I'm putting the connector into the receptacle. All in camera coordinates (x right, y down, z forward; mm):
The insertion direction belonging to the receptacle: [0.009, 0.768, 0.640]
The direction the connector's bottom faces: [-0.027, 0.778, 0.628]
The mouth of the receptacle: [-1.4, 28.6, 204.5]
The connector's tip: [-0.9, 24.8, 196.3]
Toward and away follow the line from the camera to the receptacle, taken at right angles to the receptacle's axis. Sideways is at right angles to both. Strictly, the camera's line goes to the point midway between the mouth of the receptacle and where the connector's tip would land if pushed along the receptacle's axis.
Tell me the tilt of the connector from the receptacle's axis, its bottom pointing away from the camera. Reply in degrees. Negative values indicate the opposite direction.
-1
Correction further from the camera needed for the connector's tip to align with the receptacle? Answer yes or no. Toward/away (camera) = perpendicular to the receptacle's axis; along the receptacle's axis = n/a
yes
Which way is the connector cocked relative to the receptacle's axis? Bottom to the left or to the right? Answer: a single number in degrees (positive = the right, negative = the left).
-2
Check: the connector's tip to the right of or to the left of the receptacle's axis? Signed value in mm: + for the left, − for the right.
-0.5
